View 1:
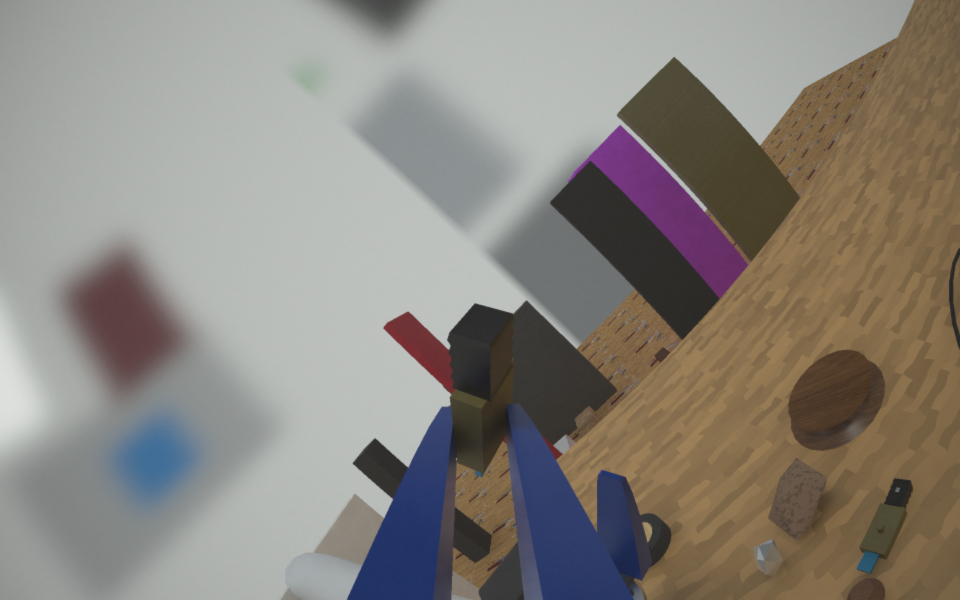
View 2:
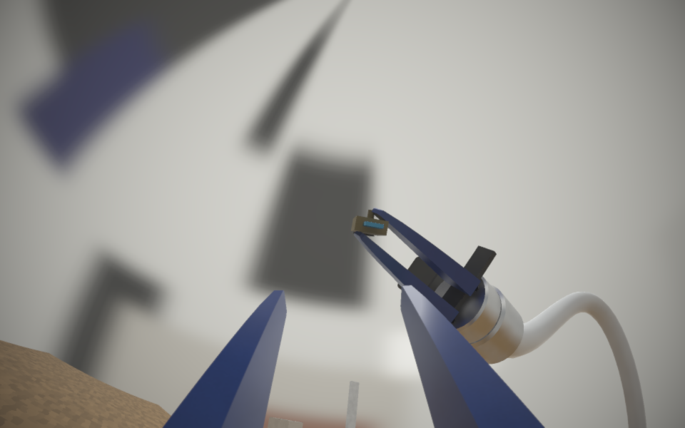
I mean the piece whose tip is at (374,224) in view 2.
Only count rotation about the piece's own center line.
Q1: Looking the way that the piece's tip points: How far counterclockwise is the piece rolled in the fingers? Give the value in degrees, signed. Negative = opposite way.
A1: -28.1

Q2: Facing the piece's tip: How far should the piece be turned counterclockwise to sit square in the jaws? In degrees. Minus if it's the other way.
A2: -28.1

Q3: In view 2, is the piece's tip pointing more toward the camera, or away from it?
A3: Toward
